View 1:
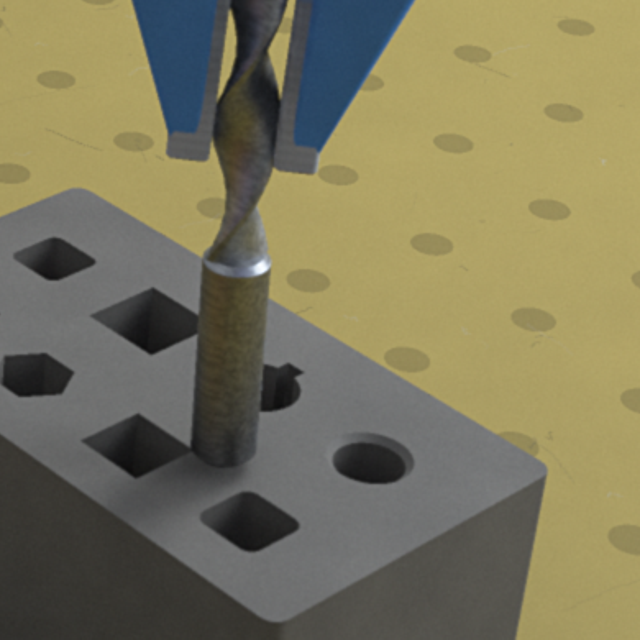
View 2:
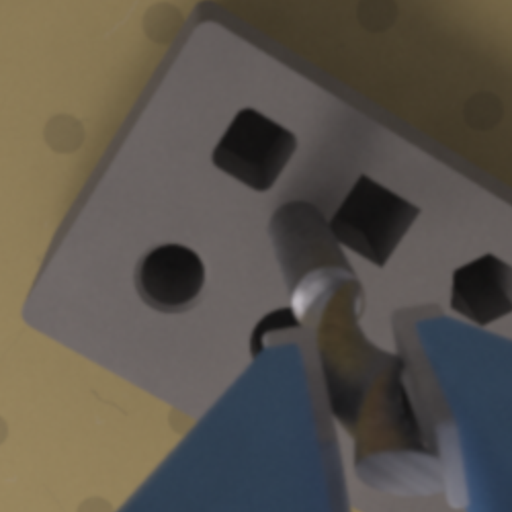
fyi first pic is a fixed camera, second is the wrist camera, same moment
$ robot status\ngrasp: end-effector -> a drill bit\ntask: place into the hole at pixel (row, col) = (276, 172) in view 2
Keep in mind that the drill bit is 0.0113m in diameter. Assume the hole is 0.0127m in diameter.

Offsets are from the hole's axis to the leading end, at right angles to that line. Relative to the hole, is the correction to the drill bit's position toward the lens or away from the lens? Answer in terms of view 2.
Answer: Away from the lens

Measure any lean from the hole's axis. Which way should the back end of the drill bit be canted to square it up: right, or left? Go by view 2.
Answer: It should be canted left.

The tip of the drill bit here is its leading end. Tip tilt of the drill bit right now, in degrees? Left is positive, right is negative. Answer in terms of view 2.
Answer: +2.0°

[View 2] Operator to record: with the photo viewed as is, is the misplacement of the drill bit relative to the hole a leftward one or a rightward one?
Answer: Rightward

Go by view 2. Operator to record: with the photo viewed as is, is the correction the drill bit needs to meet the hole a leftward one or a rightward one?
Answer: Leftward
